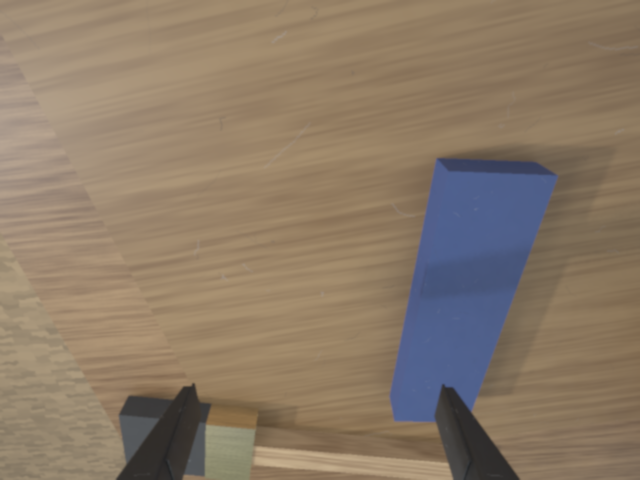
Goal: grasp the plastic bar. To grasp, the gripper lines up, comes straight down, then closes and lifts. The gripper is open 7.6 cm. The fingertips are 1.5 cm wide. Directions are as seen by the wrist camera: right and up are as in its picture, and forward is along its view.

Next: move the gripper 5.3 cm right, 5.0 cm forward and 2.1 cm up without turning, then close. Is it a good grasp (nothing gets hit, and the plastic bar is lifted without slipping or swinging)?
Yes.

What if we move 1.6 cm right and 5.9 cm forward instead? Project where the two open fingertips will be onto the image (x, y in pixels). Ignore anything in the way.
(272, 346) and (432, 347)

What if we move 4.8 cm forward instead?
(233, 353) and (404, 354)

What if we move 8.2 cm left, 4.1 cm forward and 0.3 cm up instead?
(36, 351) and (215, 352)
